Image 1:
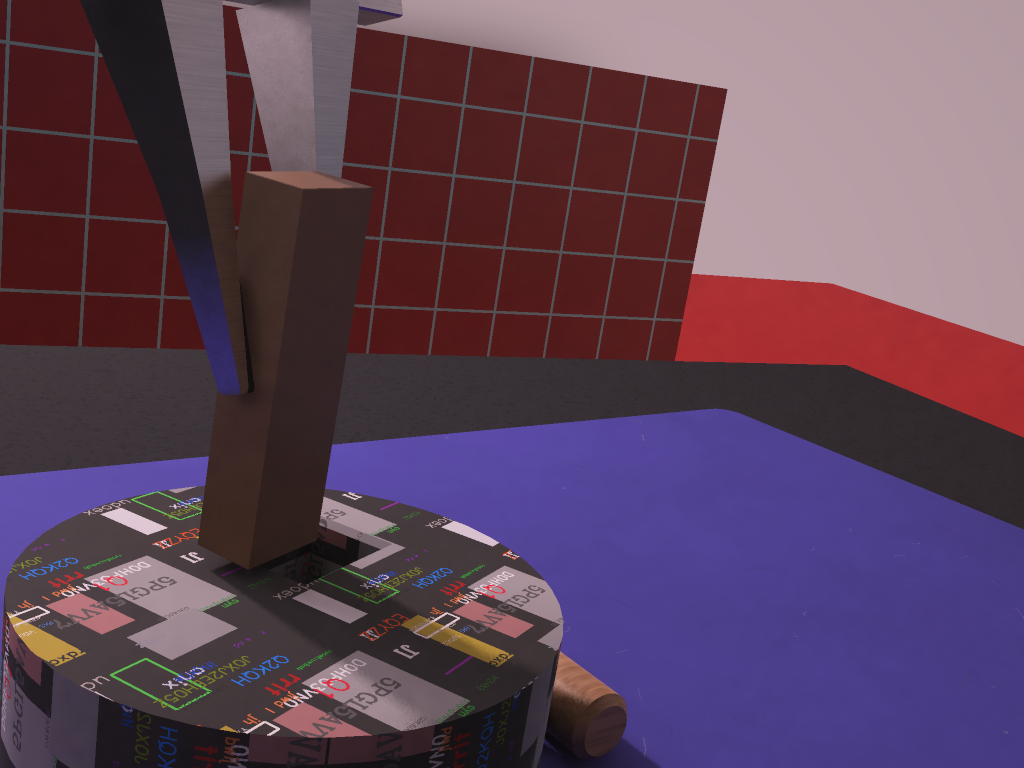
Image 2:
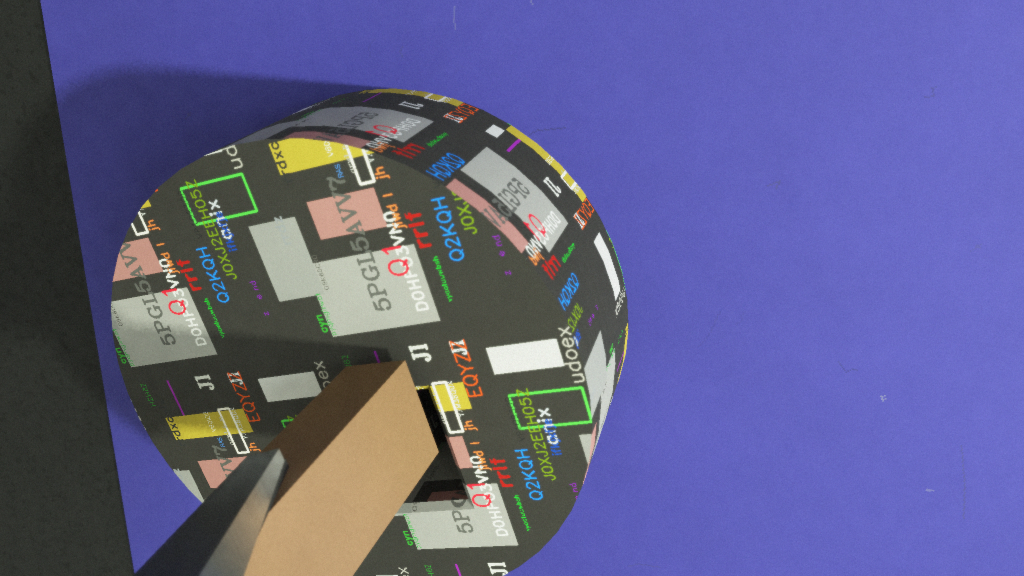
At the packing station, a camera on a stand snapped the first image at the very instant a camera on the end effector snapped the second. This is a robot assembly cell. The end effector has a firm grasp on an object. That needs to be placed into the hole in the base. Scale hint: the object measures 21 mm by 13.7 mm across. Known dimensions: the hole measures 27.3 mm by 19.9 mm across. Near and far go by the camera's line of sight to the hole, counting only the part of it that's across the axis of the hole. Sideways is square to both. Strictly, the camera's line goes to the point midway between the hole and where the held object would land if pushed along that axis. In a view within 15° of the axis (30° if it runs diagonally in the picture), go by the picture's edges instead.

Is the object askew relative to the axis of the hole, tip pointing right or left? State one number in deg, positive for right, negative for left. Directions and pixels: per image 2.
2
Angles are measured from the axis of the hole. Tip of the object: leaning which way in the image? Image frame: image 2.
Right
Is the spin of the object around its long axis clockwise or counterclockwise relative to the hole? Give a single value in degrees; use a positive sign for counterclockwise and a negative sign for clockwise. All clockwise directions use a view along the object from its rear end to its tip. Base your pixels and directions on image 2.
0
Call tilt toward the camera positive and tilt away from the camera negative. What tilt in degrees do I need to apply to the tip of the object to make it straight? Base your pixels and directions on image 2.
-2°
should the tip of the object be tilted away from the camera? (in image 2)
yes
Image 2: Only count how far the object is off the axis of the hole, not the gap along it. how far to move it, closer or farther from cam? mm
farther, 10.9 mm
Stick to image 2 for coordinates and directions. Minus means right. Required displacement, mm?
-7.0 mm
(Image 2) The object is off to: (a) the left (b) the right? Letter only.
a
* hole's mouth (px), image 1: (308, 546)
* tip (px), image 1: (258, 542)
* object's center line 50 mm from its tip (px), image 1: (292, 311)
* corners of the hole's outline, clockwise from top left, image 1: (229, 548), (313, 516), (383, 543), (303, 580)
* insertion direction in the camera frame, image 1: [-0.15, 0.95, 0.26]
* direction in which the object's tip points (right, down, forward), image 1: [-0.19, 0.94, 0.28]
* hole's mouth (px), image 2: (403, 453)
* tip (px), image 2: (393, 409)
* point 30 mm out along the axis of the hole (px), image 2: (338, 550)
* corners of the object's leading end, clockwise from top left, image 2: (346, 366), (405, 359), (439, 451), (381, 454)
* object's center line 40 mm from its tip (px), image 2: (281, 543)
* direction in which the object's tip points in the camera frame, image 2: [0.33, -0.42, 0.85]
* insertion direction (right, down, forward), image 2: [0.28, -0.41, 0.87]
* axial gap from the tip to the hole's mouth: 3.2 mm
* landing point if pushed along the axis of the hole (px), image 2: (399, 400)
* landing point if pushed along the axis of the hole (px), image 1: (257, 557)
